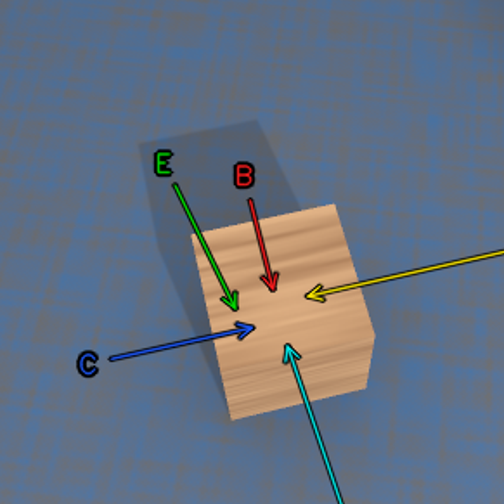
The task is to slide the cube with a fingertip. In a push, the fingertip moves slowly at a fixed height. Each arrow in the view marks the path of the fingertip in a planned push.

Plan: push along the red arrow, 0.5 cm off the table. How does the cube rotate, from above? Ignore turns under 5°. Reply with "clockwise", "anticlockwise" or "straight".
straight
